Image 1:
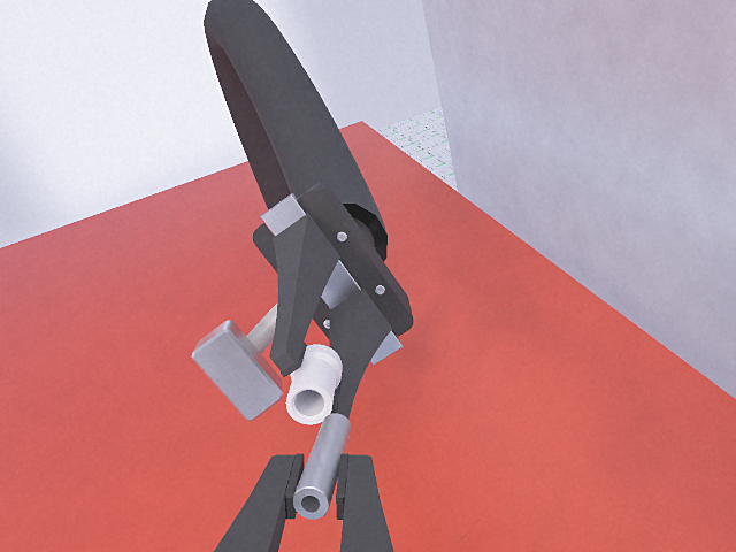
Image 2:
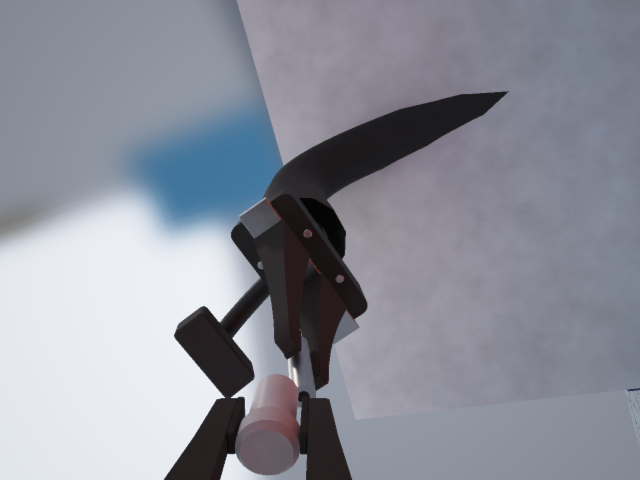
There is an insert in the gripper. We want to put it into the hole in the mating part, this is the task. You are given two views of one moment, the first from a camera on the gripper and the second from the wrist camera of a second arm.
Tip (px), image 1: (336, 426)
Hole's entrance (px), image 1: (309, 404)
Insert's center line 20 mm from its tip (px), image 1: (321, 472)
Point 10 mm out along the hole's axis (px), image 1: (304, 425)
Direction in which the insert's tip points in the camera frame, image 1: [0.12, -0.23, 0.97]
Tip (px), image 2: (303, 396)
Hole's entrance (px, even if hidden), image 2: (276, 393)
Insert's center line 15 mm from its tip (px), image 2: (300, 368)
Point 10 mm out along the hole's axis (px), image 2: (279, 375)
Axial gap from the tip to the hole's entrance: 4.8 mm
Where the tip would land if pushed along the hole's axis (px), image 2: (302, 406)
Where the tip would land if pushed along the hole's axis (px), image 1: (337, 416)
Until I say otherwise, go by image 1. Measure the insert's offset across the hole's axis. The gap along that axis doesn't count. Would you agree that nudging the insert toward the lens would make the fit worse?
No
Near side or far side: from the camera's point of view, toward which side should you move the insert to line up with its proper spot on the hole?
Near side
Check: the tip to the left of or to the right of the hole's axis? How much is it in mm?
Right, 8.4 mm
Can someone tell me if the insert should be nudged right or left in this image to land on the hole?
It should be nudged left.
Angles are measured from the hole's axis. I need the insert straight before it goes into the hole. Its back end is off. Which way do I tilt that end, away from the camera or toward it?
Away from the camera.
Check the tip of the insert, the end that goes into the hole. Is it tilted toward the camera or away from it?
Away from it
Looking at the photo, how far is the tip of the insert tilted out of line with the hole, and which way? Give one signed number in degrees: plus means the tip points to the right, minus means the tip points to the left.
7°
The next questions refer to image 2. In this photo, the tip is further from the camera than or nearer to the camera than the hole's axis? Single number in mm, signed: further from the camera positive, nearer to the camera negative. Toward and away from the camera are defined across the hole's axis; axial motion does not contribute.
3.4
